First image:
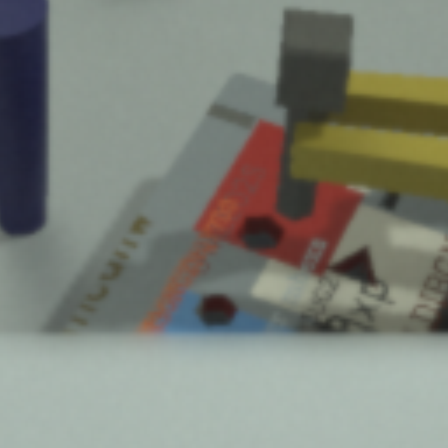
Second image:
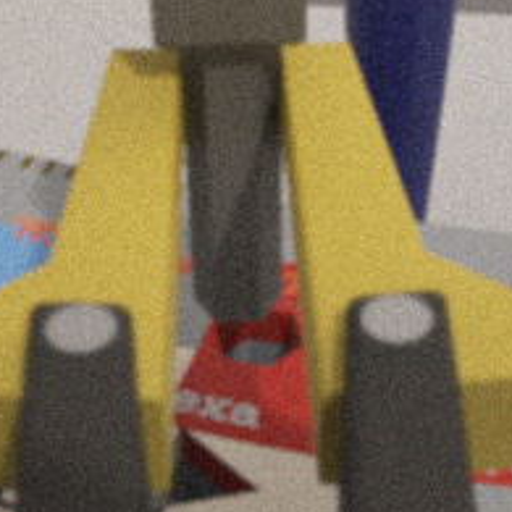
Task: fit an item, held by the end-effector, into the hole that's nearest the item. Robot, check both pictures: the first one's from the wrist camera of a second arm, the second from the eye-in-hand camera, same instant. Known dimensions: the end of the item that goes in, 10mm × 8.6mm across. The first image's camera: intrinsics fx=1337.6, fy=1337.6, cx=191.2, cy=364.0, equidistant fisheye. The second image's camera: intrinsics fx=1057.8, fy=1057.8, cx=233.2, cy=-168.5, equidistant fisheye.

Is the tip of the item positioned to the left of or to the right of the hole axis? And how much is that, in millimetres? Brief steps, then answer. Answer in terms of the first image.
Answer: Bottom at (294, 205), hole at (260, 231)
Gap along the axis ≈ 12.9 mm
Pushed straight in, it lands at (289, 242)
Its miss has a component of 29.9 px right
Scale that way ≈ 4.26 px/mm
Offset = 29.9 / 4.26 = 7.0 mm
Answer: Right, 7.0 mm
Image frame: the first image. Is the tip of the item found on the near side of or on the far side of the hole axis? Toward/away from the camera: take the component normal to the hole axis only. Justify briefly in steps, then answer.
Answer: The first image: bottom at (294, 205), hole at (260, 231)
The second image: bottom at (238, 296), hole at (258, 333)
Let g be the gap along the axis, d the offset away from the first image's camera, and s the offset to the right in the first image
s ≈ 7.0 mm
In the first image it looks 6.8 mm out along the axis: 0.66 g + 0.75 d - 0.01 s = 6.8
In the second image it looks -2.2 mm across the axis (right is positive): 1.0 d - 0.01 s = -2.2
Solving: g = 12.8 mm, d = -2.1 mm
Answer: Near side
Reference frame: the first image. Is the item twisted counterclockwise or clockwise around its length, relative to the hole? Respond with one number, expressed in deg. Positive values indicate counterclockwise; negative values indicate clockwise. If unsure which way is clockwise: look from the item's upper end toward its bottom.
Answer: 19
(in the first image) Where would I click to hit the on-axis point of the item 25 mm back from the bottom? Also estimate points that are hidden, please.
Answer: (305, 127)
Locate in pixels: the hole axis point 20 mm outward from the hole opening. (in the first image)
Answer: (267, 173)
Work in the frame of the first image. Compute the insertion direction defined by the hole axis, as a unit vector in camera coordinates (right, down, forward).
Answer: [-0.03, 0.57, 0.82]
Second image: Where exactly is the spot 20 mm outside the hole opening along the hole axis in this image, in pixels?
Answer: (256, 211)
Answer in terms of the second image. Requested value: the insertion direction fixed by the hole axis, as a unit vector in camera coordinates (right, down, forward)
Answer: [0.03, 0.96, 0.29]
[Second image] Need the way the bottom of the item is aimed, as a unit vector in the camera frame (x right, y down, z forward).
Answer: [0.03, 0.96, 0.29]
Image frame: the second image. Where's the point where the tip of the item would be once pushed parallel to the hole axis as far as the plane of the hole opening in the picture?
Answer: (240, 373)
